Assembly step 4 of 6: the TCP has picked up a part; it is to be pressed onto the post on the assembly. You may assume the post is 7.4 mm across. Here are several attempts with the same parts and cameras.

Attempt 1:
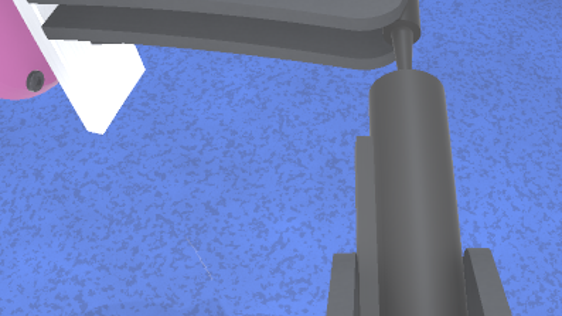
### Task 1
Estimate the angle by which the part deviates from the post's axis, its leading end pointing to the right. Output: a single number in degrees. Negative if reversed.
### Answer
0
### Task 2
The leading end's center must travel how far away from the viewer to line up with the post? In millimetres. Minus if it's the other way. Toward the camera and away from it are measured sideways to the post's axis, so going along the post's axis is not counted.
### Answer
0.0
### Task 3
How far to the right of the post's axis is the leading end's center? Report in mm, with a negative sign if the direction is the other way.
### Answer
0.0
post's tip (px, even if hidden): (405, 76)

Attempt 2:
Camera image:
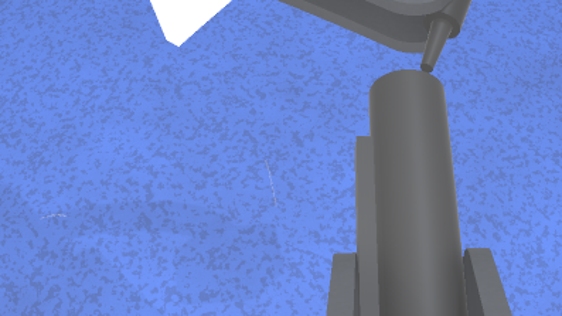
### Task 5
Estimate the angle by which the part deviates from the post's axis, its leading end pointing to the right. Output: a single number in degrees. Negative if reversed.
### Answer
-18
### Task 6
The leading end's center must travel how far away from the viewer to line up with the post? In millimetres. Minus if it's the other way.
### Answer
-0.3
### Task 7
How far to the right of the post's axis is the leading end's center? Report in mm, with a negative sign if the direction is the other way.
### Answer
-1.6
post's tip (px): (426, 68)

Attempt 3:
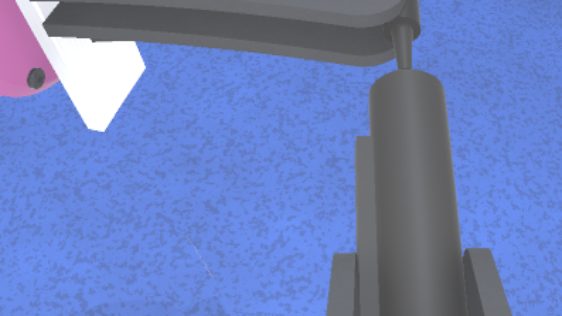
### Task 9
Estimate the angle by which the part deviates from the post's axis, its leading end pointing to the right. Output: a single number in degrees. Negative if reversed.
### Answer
0
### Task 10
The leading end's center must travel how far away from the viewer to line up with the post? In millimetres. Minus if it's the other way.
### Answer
-0.1
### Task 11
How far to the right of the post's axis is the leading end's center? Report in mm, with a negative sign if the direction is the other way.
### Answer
0.0
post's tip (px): (405, 73)

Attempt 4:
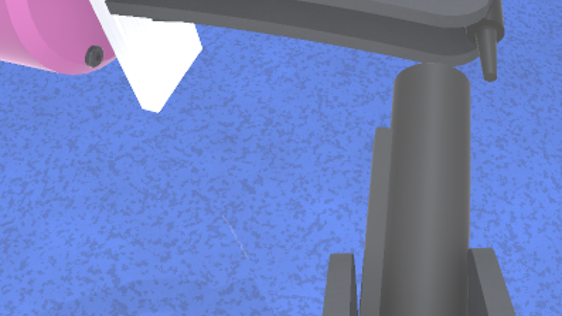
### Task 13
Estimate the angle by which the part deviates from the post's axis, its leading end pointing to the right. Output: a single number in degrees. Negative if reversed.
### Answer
3
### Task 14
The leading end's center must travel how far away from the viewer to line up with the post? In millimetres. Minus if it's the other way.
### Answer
2.1
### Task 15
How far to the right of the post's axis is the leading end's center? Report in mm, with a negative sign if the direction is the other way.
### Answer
-9.4
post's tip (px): (490, 77)

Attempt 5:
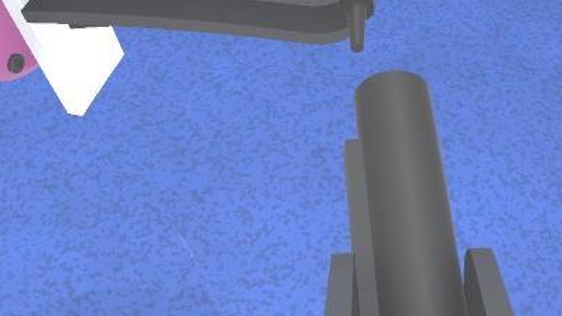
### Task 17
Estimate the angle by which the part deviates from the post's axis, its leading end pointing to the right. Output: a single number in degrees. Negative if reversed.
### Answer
-3
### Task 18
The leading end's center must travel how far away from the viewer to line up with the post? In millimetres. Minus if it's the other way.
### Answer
0.5
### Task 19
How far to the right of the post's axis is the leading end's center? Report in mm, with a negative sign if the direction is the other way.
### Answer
5.4
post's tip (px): (357, 48)

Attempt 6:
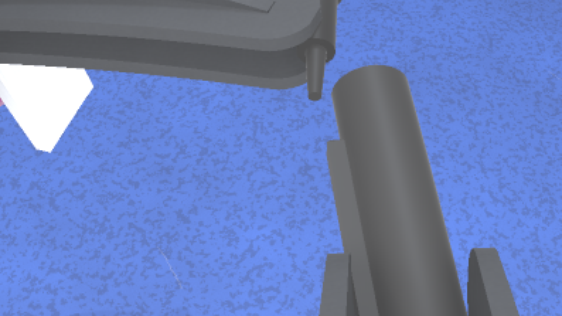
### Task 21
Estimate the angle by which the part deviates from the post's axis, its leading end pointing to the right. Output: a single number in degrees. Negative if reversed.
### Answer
-9
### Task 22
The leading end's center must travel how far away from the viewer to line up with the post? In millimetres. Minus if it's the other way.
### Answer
3.0
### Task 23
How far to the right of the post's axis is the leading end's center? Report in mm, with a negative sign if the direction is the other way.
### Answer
8.8
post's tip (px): (314, 96)

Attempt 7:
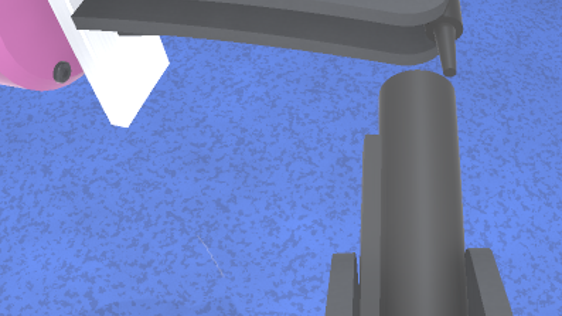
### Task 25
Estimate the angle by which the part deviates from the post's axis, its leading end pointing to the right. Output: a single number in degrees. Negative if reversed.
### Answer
2
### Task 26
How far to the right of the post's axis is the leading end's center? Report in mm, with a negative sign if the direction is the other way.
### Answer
-5.7
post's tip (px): (449, 72)

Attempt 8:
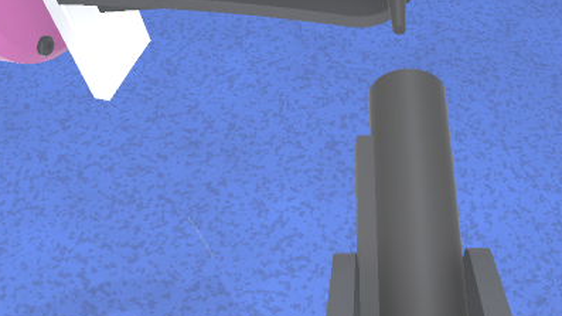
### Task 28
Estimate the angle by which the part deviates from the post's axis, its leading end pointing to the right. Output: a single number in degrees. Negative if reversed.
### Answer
0
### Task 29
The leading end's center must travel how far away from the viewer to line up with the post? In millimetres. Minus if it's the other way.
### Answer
0.2
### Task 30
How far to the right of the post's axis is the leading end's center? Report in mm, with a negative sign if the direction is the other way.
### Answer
0.5
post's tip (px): (399, 30)
